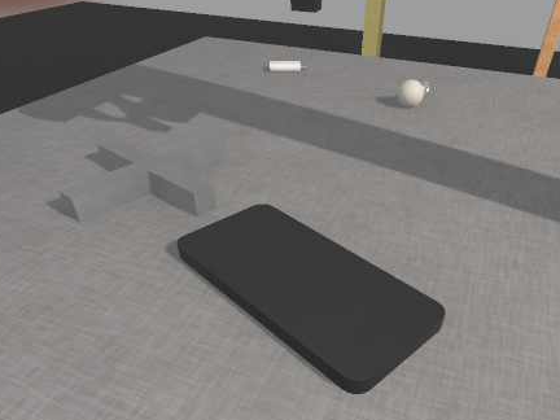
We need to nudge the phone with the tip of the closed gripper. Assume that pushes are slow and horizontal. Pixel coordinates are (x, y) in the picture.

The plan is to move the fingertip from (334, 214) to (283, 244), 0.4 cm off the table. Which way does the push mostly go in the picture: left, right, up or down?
left

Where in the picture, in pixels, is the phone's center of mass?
(300, 279)

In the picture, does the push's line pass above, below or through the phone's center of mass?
Above it

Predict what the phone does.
It slides, and turns counterclockwise by about 15° (seen from above).
